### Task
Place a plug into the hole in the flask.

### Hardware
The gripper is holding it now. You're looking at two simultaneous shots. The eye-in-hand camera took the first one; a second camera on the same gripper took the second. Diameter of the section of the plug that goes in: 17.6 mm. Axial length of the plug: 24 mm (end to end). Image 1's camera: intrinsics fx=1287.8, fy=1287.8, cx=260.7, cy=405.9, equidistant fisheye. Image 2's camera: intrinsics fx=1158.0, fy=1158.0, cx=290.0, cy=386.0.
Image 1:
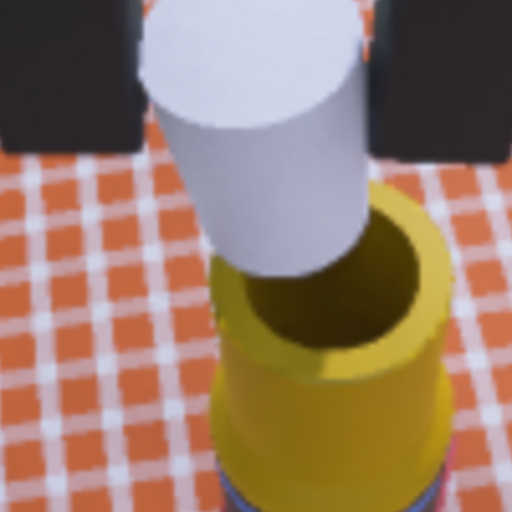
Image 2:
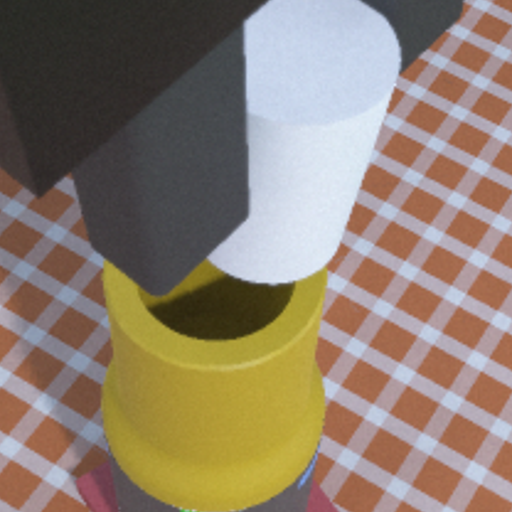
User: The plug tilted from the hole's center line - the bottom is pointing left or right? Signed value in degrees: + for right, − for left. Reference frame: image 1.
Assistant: +5
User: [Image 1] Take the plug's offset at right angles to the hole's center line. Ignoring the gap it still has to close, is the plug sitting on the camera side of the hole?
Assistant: No
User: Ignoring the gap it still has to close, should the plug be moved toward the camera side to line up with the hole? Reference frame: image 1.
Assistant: Yes
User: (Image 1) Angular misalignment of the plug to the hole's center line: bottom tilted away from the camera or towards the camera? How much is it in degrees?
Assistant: 1° towards
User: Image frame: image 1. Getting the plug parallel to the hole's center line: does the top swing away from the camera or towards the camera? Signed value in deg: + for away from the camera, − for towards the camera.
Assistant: -1
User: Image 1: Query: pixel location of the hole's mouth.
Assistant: [331, 272]
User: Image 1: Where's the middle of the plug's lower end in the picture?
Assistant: [284, 204]
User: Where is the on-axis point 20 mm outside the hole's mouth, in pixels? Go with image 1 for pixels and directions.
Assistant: [330, 153]
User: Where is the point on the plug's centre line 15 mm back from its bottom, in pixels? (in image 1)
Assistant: [263, 107]
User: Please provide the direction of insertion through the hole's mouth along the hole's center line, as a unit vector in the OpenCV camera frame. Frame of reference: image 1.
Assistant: [0.05, 0.42, 0.90]
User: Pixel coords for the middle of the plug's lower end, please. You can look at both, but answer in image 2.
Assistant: [265, 220]
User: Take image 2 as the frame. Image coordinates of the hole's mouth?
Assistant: [215, 270]
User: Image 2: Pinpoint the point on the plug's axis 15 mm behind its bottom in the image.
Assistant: [282, 119]
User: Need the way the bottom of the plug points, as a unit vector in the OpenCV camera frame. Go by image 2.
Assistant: [-0.13, 0.51, 0.85]
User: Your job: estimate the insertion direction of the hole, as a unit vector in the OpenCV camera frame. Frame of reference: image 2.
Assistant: [-0.06, 0.46, 0.89]
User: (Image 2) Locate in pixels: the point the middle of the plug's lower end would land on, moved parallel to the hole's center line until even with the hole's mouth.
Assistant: [262, 261]
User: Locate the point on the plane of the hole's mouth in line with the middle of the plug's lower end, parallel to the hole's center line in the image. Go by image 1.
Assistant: [287, 247]
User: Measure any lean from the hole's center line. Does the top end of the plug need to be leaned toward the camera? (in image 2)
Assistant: Yes
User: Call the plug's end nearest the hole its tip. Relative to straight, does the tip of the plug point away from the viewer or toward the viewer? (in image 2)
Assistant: toward
